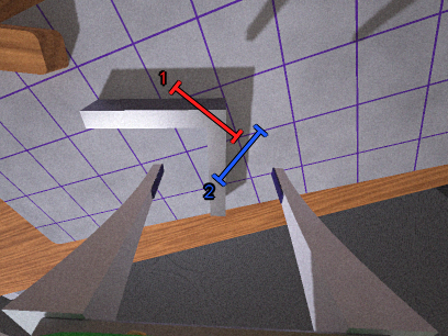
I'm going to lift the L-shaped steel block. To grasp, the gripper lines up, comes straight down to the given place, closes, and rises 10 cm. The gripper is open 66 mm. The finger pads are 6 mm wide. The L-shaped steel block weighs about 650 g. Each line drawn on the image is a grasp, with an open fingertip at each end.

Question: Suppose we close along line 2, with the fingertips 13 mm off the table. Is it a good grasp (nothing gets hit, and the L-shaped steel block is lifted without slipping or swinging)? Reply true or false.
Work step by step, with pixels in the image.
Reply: Open fingertips: (218, 180) and (260, 130)
Way in: a finger hits the L-shaped steel block at (221, 190).
Answer: false
